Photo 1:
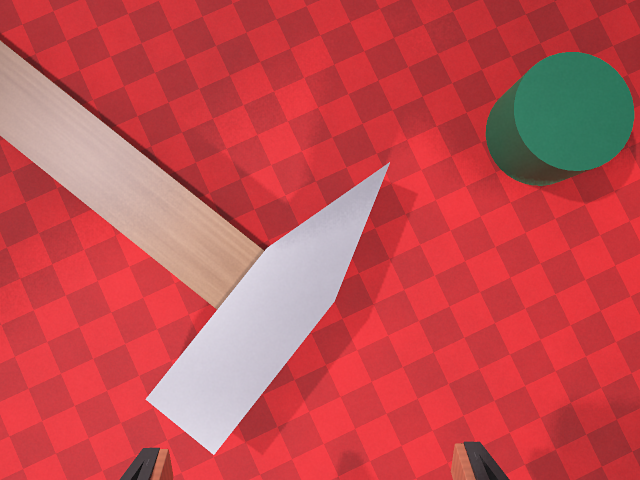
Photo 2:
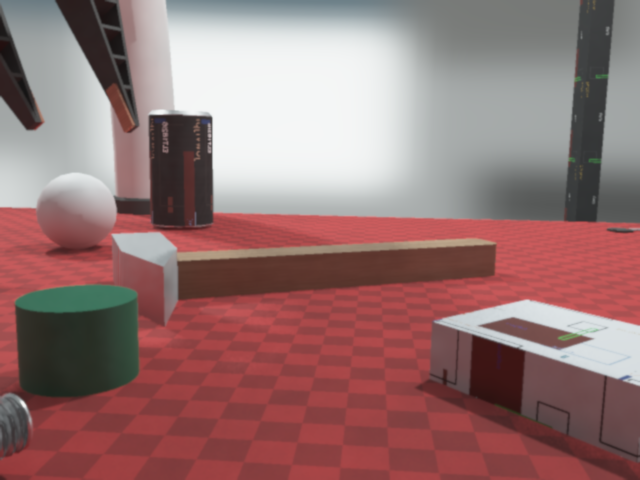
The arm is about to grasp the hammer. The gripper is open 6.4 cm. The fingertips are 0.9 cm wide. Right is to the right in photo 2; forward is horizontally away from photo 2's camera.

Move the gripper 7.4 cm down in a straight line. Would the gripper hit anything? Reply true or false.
true
